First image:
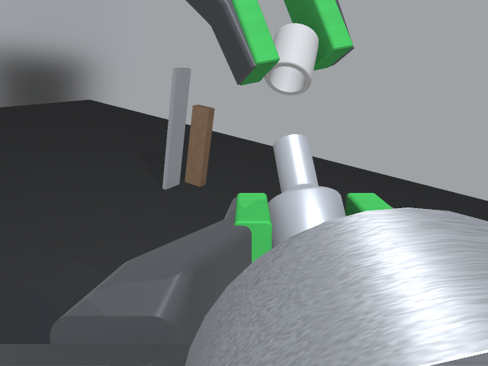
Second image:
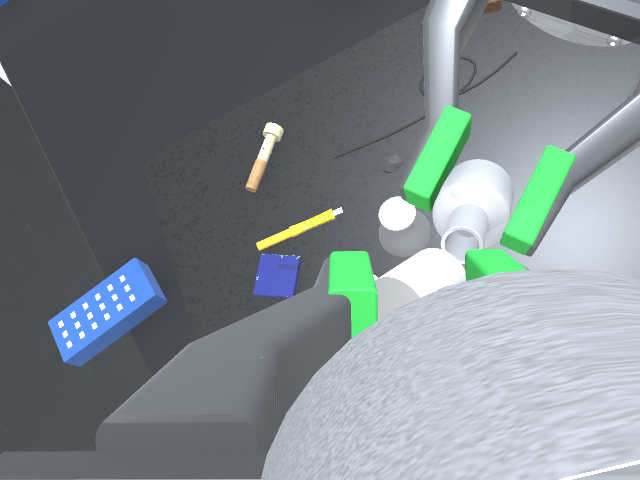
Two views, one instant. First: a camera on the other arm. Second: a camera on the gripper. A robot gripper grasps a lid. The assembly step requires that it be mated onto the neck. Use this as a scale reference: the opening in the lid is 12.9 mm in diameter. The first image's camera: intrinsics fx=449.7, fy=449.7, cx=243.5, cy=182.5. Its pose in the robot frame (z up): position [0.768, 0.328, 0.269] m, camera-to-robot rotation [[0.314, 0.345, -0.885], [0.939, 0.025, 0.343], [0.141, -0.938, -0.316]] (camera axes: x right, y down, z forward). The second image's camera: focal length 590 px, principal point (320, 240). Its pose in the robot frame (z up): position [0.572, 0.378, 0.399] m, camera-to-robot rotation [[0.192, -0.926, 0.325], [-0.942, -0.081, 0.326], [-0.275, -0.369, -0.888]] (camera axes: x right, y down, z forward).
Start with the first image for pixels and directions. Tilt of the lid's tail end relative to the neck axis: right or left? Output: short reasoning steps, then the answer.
Leading end at (287, 79)
10 mm back along its center line: (292, 59)
If it were straight, that would be at (282, 57)
The difference has a component of 8.9 px right
At about 2.74 px/mm, that's 8.9 / 2.74 = 3.2 mm
Its tail end leans asin(3.2 / 10) = 19° that way, so its leading end points left
Final answer: Right
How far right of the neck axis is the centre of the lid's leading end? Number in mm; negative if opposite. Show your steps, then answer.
Leading end at (287, 79), neck at (290, 143)
Gap along the axis ≈ 25.3 mm
Pushed straight on, it lands at (300, 140)
Its miss has a component of 9.7 px right
Scale that way ≈ 3.0 px/mm
Offset = 9.7 / 3.0 = 3.2 mm
Final answer: +3.2
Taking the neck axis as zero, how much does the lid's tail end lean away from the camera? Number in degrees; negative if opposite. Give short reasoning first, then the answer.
Leading end at (287, 79)
10 mm back along its center line: (292, 59)
If it were straight, that would be at (282, 57)
The difference has a component of 2.7 px away from the camera
At about 1.75 px/mm, that's 2.7 / 1.75 = 1.5 mm
Its tail end leans asin(1.5 / 10) = 9° that way, so its leading end points toward the camera
Final answer: +9
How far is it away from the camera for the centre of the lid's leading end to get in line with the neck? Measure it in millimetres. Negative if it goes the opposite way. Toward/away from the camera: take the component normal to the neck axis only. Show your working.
The first image: leading end at (287, 79), neck at (290, 143)
The second image: leading end at (439, 279), neck at (461, 245)
Let g be the gap along the axis, d the offset away from the first image's camera, and s the offset to the right in the first image
s ≈ 3.2 mm
In the first image it looks 22.5 mm out along the axis: 0.88 g - 0.48 d + 0.01 s = 22.5
In the second image it looks 9.7 mm out along the axis: 0.43 g + 0.86 d - 0.27 s = 9.7
Solving: g = 25.3 mm, d = -0.4 mm
Final answer: +0.4
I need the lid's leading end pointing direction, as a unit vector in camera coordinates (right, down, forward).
[-0.23, 0.85, -0.48]
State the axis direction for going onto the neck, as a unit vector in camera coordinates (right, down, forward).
[0.13, 0.90, -0.42]
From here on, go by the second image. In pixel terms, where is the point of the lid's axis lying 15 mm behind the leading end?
(406, 303)
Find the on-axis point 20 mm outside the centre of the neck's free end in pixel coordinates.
(451, 277)
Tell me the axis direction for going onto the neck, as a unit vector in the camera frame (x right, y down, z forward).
[0.33, -0.41, 0.85]
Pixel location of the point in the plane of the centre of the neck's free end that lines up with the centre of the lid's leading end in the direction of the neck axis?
(452, 238)
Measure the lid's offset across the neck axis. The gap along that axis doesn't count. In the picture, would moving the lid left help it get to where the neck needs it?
No
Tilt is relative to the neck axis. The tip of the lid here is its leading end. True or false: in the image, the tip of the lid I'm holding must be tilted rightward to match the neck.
False
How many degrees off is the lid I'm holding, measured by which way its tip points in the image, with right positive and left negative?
21°
